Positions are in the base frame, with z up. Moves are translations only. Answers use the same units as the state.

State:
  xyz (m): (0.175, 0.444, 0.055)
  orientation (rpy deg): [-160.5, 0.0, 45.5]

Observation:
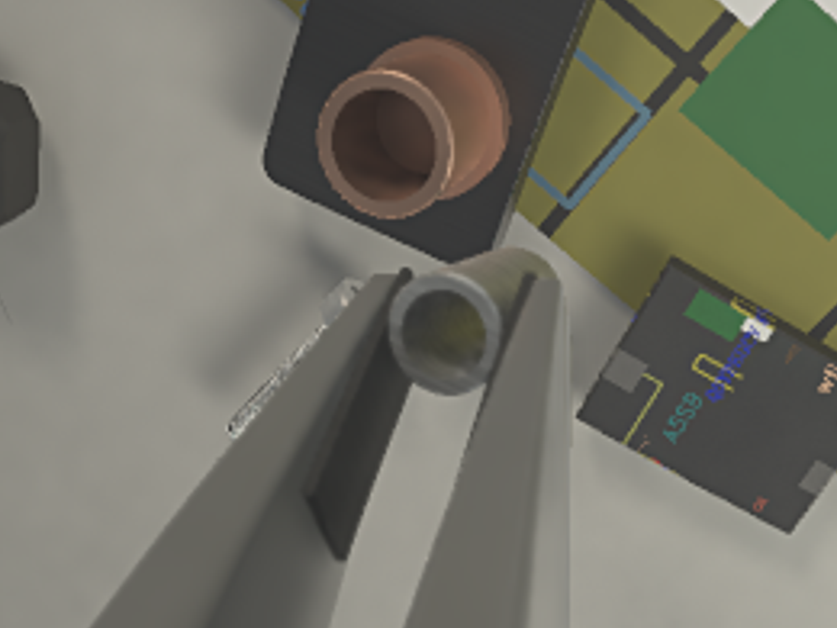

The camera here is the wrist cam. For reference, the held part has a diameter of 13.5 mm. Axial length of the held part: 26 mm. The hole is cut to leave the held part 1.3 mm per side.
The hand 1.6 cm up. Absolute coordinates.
(0.175, 0.444, 0.071)

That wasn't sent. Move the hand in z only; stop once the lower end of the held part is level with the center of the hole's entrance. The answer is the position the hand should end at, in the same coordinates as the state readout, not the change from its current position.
(0.175, 0.444, 0.045)
